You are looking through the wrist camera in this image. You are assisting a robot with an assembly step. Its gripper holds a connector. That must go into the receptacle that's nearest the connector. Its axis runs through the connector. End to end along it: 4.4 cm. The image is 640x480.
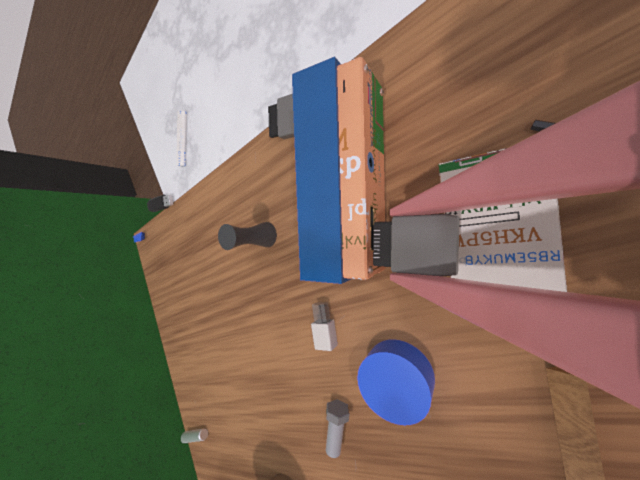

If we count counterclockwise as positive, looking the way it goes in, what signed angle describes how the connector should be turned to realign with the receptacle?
4°
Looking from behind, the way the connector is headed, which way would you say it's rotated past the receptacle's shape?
Clockwise.
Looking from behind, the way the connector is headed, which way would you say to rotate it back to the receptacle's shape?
Counterclockwise.
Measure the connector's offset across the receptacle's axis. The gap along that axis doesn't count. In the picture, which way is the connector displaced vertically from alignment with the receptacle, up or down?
Down
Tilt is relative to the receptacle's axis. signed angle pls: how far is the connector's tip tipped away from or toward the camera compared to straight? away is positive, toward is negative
+5°
